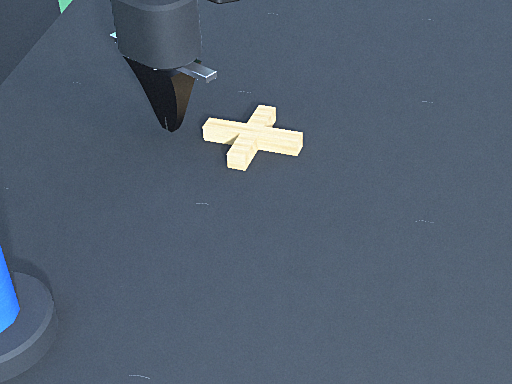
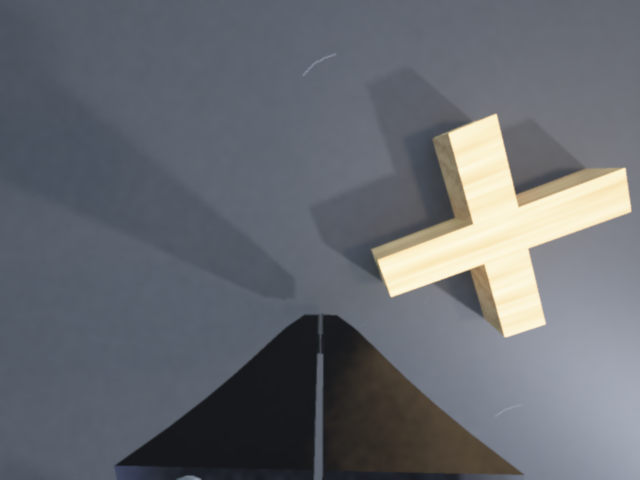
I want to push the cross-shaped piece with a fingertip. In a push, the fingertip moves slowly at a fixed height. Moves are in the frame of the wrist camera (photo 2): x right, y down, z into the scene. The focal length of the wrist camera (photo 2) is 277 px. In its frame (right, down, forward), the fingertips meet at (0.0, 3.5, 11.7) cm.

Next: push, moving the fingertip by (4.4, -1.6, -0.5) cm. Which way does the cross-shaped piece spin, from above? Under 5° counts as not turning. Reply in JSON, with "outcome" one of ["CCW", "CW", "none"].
{"outcome": "none"}

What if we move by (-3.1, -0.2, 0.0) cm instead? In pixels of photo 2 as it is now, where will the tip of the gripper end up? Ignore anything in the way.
(247, 316)

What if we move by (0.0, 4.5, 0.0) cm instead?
(320, 429)
